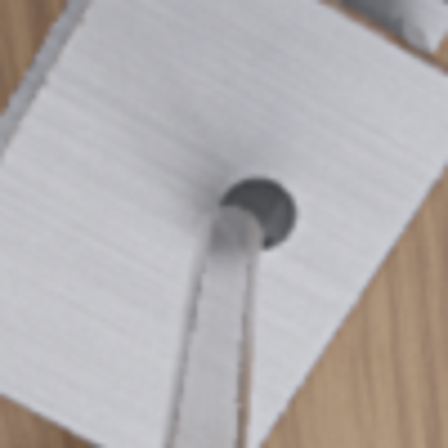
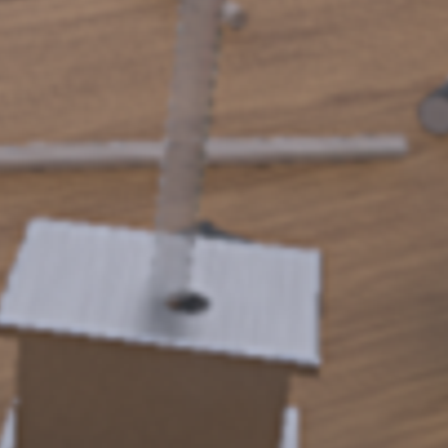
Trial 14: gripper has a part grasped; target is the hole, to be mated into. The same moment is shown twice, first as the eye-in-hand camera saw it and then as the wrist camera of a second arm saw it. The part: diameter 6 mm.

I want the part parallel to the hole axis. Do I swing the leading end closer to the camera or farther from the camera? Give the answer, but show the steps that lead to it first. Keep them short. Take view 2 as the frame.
Leading end at (168, 292)
30 mm back along its center line: (190, 102)
If it were straight, that would be at (186, 105)
The difference has a component of 3.8 px farther from the camera
At about 2.66 px/mm, that's 3.8 / 2.66 = 1.4 mm
Its back end leans asin(1.4 / 30) = 3° that way, so its leading end points closer to the camera
=> farther
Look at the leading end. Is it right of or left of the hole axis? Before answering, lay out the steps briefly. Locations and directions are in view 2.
Leading end at (168, 292), hole at (187, 302)
Gap along the axis ≈ 0.7 mm
Pushed straight in, it lands at (167, 296)
Its miss has a component of 20.3 px left
Scale that way ≈ 6.77 px/mm
Offset = 20.3 / 6.77 = 3.0 mm
=> left
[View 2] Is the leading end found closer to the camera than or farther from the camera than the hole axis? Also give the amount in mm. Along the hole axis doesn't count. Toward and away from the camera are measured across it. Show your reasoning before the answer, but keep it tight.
View 2: leading end at (168, 292), hole at (187, 302)
View 1: leading end at (228, 238), hole at (257, 214)
Let g be the gap along the axis, d the offset away from view 2's camera, and s the offset to the right in view 2
s ≈ -3.0 mm
In view 2 it looks 1.2 mm out along the axis: 0.87 g + 0.49 d = 1.2
In view 1 it looks -2.6 mm across the axis (right is positive): -0.87 d + 0.5 s = -2.6
Solving: g = 0.7 mm, d = 1.3 mm
=> 1.3 mm farther
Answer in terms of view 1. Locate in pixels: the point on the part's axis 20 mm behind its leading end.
(218, 320)
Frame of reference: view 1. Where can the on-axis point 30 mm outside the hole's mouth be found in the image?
(260, 355)
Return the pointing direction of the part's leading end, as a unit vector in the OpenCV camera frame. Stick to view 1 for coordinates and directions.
[0.00, -0.36, 0.93]
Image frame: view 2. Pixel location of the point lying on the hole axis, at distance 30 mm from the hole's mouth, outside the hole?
(206, 115)
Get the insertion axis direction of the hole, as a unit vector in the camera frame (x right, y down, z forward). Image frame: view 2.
[-0.03, 0.90, 0.44]
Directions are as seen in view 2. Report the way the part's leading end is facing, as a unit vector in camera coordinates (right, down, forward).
[-0.06, 0.91, 0.40]
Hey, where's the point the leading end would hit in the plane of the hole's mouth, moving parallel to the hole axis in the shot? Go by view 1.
(228, 235)
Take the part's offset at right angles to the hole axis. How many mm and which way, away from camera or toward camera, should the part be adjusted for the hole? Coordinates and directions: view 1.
2.0 mm toward the camera.
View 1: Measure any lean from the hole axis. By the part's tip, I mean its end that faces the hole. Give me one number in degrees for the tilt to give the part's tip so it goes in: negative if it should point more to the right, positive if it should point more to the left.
+2°
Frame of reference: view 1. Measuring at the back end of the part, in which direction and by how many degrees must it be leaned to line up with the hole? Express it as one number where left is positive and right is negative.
-2°
